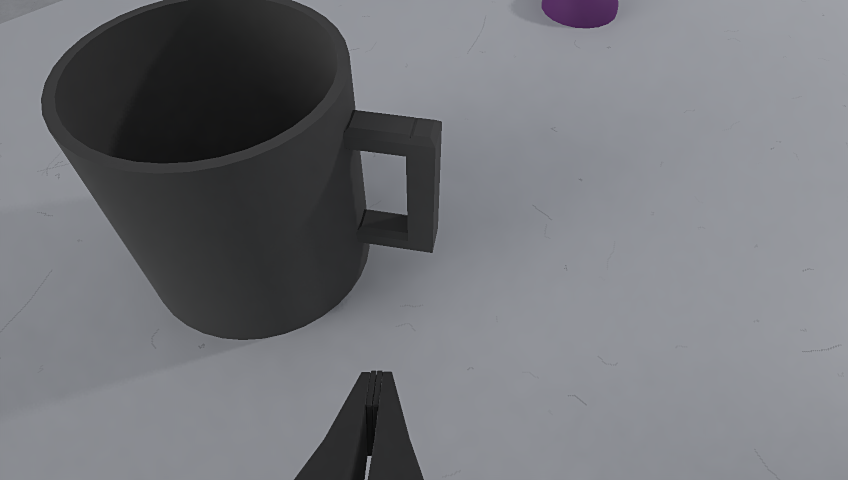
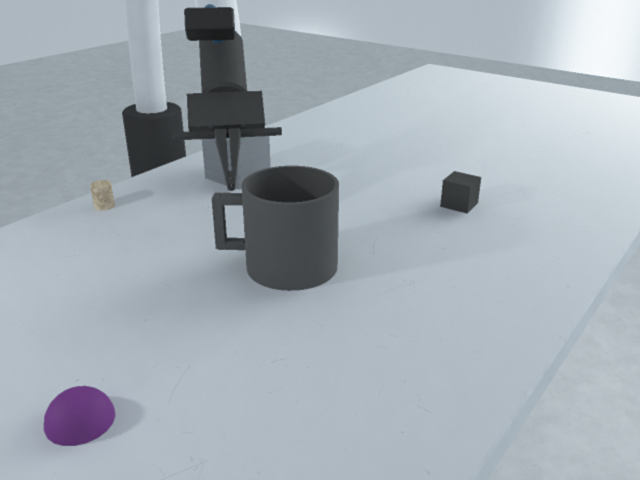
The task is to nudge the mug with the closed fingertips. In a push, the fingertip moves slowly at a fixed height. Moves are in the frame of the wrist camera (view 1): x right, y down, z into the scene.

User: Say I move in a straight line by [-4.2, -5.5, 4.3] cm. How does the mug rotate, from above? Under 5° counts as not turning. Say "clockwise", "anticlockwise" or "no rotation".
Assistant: no rotation

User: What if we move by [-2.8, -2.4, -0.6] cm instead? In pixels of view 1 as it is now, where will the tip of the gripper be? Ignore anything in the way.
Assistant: [260, 303]

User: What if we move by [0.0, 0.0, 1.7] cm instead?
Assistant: [382, 377]

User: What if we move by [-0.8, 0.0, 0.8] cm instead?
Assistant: [350, 385]

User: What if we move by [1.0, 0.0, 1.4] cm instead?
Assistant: [418, 380]
